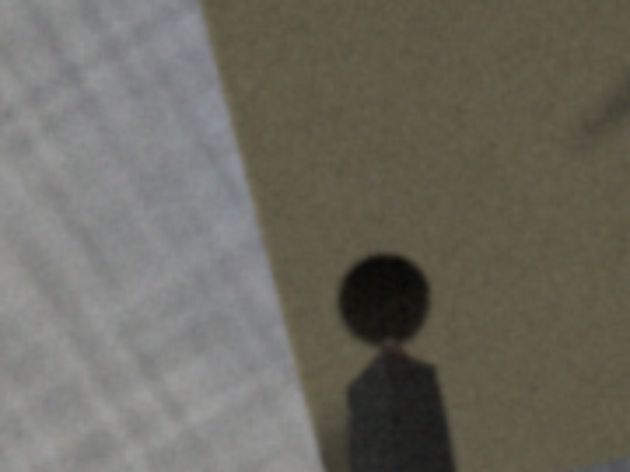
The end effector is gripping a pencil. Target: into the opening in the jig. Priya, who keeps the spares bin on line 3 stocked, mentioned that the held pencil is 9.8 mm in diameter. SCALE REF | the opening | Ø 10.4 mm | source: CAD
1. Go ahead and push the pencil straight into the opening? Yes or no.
Yes. It's lined up and straight, so push it straight in.
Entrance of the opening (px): (385, 300)
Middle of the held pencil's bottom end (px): (390, 344)
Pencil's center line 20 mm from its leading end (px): (396, 395)
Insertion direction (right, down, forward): [0.00, -0.39, 0.92]
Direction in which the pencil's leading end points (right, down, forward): [0.00, -0.39, 0.92]
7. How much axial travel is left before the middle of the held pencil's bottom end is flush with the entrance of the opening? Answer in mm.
Hard to tell from nearly end-on: probably 4 to 30 mm. A look from the side would help.
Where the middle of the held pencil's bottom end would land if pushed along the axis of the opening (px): (386, 301)
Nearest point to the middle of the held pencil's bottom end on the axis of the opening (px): (389, 342)
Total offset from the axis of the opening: 0 mm
